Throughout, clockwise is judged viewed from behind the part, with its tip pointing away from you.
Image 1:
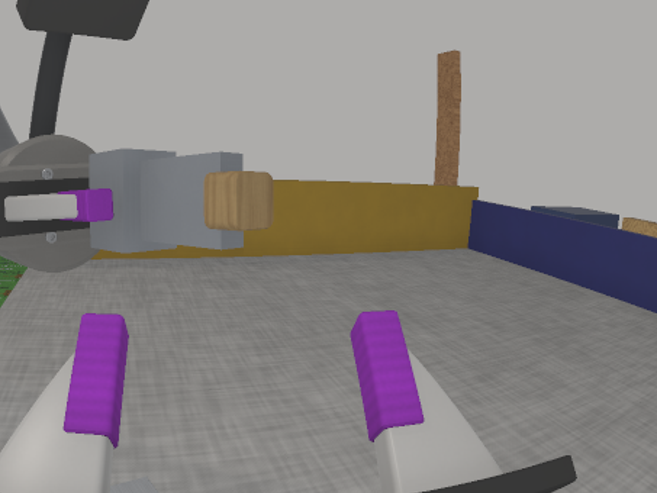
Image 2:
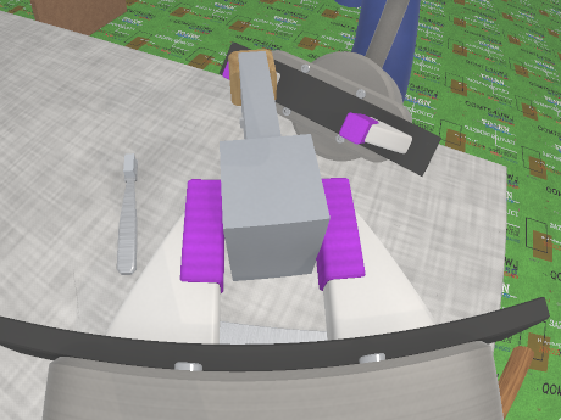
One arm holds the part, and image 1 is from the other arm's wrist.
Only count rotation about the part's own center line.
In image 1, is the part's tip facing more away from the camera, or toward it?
toward
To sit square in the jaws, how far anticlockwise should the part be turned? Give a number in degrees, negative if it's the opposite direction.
-3
